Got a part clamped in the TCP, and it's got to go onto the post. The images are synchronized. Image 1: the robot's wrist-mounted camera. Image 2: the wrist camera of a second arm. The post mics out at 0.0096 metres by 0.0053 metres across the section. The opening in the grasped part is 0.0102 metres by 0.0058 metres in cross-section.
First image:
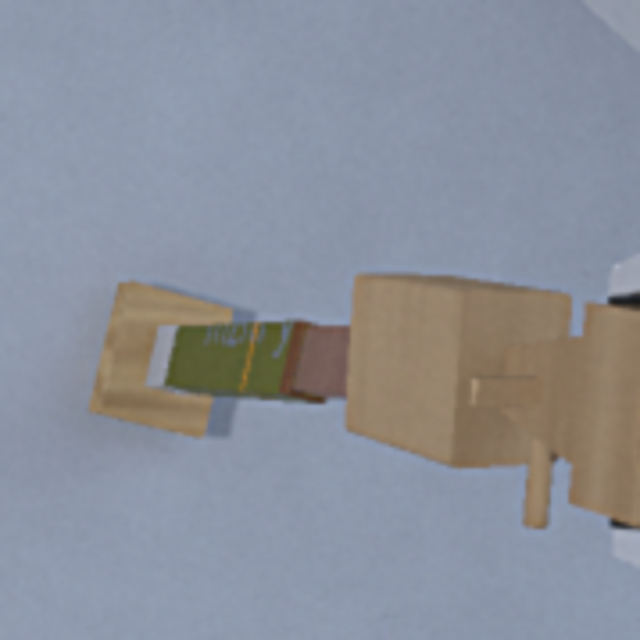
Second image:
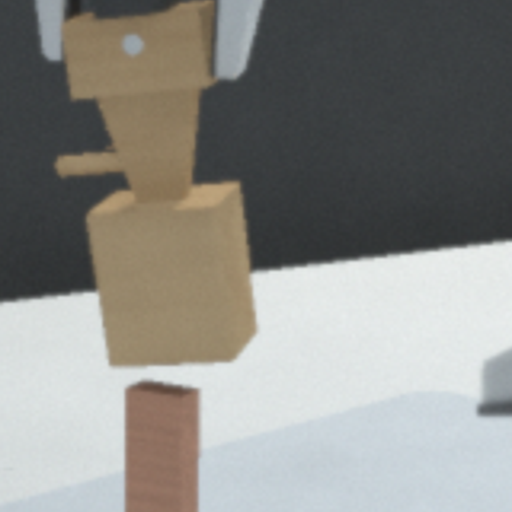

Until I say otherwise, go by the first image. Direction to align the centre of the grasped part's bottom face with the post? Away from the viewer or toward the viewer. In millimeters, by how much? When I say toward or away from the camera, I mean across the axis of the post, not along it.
Away, 6.2 mm
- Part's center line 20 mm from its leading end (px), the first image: [497, 375]
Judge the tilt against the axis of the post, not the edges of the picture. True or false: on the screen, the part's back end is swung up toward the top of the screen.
False
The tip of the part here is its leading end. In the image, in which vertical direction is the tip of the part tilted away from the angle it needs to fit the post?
Up
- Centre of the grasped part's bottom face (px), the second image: [184, 350]
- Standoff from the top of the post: 4.3 mm
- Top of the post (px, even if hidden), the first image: [426, 364]
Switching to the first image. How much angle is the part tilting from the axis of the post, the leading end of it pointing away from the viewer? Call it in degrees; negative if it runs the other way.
-3
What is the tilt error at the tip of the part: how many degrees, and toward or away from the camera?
3° toward the camera
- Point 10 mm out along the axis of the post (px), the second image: [162, 321]
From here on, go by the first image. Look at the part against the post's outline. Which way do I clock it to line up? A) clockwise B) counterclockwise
A
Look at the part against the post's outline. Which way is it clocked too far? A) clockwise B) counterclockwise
B
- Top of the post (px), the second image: [162, 388]
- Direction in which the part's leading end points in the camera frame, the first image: [-0.52, -0.17, 0.84]
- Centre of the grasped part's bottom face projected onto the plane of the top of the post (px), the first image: [383, 352]
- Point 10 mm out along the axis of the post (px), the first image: [468, 365]
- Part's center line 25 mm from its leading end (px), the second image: [161, 184]
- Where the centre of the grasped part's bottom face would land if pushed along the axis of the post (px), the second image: [184, 377]
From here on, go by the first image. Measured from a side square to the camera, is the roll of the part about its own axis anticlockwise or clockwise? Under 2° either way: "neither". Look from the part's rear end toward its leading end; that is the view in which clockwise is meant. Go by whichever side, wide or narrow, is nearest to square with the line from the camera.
Anticlockwise
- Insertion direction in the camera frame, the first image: [-0.47, -0.05, 0.88]
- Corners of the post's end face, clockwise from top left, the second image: [125, 387], [143, 379], [199, 388], [181, 397]
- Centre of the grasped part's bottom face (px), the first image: [400, 352]
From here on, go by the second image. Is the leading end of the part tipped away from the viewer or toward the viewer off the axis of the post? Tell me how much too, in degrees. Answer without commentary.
Away, 1°
